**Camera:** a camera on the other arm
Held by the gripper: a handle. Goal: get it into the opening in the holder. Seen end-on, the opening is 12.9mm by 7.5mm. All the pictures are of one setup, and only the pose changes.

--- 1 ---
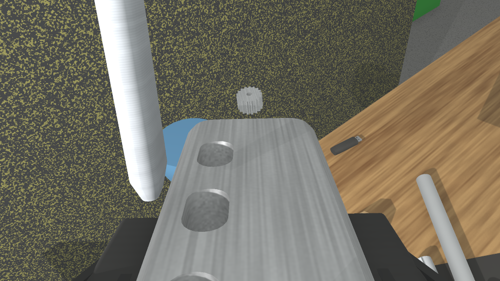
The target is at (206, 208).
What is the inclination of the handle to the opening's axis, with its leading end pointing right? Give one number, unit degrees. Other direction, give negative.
1
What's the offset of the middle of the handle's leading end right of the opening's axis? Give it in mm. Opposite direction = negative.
-8.5
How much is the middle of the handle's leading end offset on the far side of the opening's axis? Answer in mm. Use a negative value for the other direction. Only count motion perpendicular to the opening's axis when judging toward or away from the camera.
4.0
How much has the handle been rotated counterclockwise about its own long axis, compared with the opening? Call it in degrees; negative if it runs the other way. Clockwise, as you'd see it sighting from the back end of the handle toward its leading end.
-1
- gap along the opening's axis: 2.2 mm

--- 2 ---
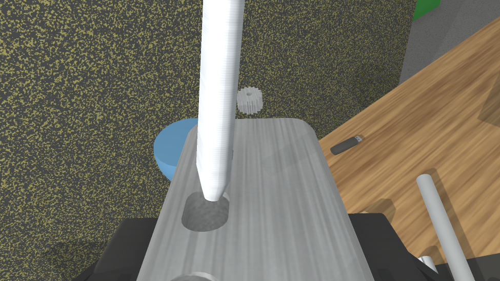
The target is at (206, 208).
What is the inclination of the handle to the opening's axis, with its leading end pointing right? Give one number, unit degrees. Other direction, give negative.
-7
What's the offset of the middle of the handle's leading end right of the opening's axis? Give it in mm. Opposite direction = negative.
1.0
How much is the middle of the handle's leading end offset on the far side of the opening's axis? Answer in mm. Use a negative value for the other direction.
2.4
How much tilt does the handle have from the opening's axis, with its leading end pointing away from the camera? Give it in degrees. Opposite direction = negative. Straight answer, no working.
0
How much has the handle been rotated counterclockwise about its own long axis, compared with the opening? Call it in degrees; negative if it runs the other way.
14
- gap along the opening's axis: 1.7 mm

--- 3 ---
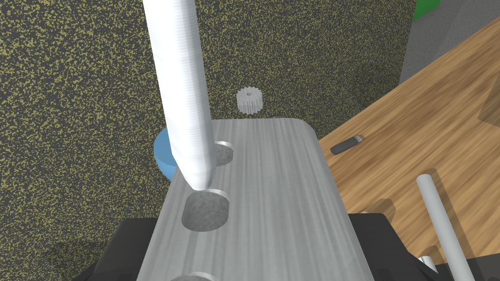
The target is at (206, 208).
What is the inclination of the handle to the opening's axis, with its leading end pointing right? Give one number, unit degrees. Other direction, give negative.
4
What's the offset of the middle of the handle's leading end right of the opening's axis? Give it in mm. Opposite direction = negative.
-1.0
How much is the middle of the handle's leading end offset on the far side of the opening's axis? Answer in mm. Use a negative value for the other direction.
-3.9
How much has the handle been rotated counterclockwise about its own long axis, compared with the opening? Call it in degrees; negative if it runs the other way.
27
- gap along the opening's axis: 7.5 mm

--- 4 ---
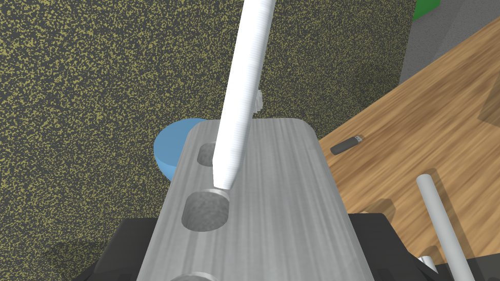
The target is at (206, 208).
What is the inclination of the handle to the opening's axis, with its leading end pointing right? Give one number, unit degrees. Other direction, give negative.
-15
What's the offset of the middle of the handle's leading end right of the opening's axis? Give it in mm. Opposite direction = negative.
2.9
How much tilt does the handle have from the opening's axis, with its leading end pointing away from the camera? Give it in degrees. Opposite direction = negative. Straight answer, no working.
-22
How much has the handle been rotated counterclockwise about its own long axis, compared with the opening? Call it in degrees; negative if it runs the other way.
0
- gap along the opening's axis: 4.1 mm

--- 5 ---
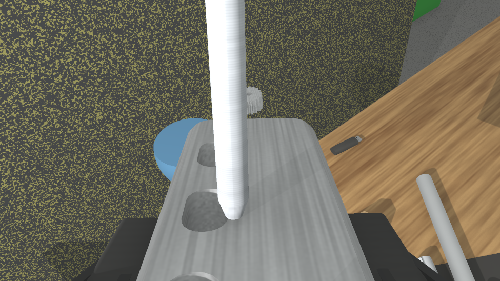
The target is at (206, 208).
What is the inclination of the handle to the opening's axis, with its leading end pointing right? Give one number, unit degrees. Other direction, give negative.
0
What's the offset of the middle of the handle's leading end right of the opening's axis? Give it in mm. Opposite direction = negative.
4.5
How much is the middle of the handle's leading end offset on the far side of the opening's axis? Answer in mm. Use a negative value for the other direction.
-1.0
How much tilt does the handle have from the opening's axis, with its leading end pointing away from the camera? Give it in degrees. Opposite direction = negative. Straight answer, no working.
2
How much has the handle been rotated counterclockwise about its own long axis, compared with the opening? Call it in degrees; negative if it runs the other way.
3
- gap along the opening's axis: 0.3 mm

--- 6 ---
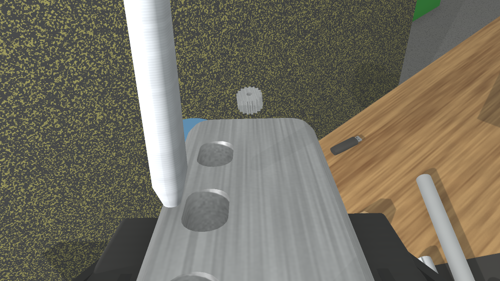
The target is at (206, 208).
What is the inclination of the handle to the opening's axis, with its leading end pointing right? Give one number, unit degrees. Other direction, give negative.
0
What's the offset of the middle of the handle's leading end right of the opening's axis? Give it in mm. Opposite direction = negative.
-5.2
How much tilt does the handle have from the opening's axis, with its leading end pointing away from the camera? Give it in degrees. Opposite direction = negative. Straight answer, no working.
1
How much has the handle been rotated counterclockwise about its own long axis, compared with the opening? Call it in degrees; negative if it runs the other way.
1
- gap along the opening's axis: 2.5 mm

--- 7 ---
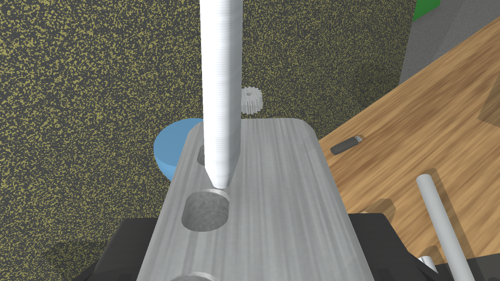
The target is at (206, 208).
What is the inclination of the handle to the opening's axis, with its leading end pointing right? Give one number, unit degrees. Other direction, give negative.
-2
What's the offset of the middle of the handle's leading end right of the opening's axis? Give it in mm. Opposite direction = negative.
3.2
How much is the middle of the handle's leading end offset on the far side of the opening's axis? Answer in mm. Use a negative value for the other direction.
4.3
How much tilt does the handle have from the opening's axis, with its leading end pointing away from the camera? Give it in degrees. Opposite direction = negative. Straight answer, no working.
3
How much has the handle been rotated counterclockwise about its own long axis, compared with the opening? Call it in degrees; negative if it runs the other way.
-10
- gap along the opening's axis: 2.9 mm

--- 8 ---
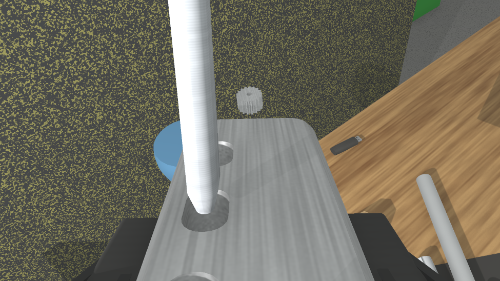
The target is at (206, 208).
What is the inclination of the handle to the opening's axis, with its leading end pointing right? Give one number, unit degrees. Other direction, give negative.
0
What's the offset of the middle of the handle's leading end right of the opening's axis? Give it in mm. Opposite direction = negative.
0.0
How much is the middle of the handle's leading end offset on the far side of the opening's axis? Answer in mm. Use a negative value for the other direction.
0.0
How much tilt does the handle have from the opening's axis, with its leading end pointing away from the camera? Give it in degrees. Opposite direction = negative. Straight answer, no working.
0
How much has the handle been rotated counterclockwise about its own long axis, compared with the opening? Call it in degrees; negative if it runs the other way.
0
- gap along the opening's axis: 0.9 mm
